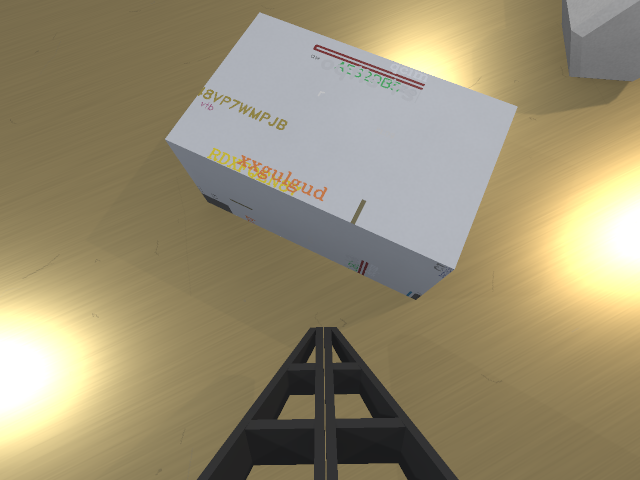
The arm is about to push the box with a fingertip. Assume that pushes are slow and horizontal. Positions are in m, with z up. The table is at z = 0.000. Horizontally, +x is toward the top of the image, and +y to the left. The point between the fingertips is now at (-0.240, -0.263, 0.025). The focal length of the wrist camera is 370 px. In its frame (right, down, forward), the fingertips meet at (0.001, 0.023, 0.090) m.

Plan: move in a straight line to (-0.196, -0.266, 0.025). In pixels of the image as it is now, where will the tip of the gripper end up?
(334, 175)

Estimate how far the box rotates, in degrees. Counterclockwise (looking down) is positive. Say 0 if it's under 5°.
0
